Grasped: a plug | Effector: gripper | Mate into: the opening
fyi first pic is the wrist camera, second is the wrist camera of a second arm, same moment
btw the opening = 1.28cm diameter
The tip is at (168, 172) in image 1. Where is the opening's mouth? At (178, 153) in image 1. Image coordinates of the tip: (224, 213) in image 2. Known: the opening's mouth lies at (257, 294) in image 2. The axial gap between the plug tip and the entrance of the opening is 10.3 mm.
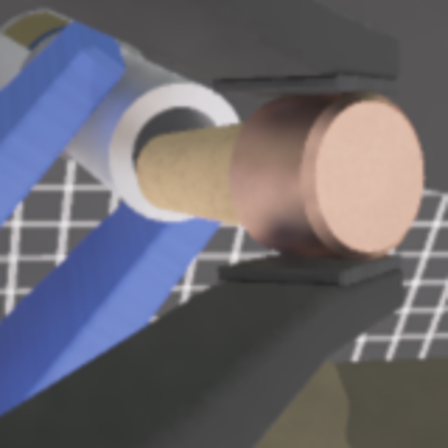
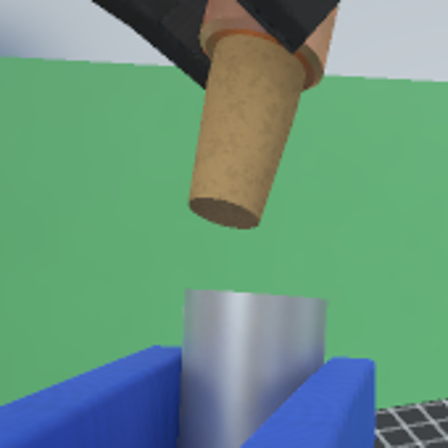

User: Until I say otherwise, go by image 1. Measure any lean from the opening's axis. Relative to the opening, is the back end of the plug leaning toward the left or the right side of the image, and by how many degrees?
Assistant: Toward the right side, 15 degrees
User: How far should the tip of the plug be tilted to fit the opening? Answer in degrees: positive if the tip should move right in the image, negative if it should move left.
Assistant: +15°
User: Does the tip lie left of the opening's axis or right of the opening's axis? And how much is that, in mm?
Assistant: Left, 5 mm
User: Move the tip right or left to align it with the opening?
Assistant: Right
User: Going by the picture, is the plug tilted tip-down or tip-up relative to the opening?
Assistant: tip-down
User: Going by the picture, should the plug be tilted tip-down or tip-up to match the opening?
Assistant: tip-up
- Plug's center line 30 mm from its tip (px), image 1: (331, 175)
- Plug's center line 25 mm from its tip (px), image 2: (264, 49)
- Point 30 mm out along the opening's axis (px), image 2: (268, 69)
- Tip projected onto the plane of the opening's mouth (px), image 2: (220, 291)
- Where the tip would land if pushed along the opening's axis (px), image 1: (142, 154)
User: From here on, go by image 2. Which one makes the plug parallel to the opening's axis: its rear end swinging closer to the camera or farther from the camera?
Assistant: Closer
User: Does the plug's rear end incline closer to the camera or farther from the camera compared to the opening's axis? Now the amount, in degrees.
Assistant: Farther, 16°
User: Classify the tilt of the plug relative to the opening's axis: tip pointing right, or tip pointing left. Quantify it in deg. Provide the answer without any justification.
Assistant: Left, 10°
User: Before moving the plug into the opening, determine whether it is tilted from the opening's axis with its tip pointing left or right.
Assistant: Left
